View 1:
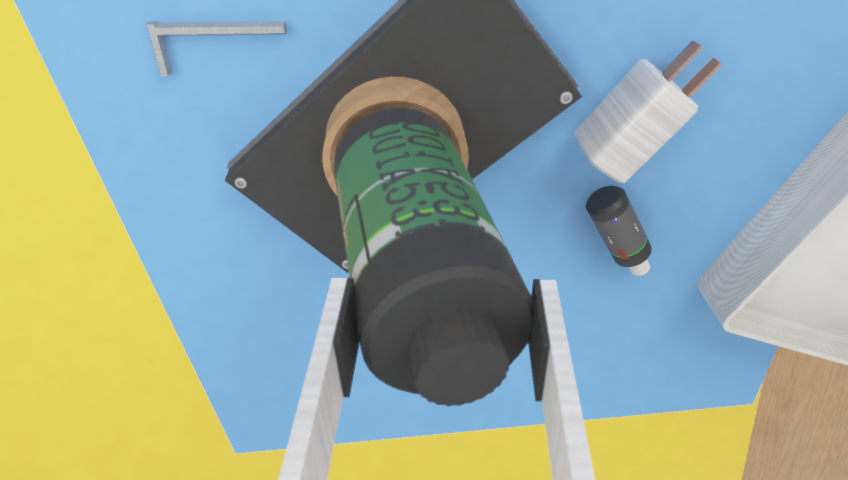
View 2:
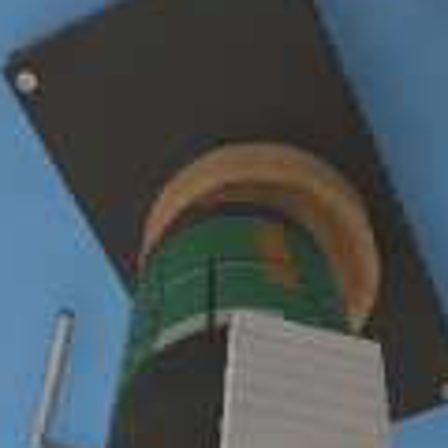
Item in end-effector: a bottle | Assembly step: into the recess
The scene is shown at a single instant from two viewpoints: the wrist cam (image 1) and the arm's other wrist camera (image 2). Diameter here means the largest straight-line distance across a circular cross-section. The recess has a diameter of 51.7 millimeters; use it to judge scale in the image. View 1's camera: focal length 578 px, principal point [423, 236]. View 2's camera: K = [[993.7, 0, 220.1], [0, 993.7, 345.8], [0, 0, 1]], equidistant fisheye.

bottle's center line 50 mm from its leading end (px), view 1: [418, 235]
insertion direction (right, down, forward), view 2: [0.02, -0.52, 0.85]
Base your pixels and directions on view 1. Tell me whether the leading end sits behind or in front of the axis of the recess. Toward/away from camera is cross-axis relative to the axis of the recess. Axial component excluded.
in front
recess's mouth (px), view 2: [259, 278]
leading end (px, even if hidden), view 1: [394, 162]
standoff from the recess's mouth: 10.6 mm
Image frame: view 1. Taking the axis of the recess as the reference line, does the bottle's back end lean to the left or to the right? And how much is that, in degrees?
right, 8 degrees
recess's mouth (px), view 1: [396, 162]
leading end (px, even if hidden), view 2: [235, 294]
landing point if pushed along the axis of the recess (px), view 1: [394, 149]
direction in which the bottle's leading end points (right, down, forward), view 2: [-0.01, -0.40, 0.92]
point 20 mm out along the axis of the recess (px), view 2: [259, 317]
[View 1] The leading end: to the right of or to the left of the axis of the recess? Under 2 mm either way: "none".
none
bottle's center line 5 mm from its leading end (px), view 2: [236, 301]
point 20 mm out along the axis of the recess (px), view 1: [397, 187]
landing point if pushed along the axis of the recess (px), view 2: [236, 274]
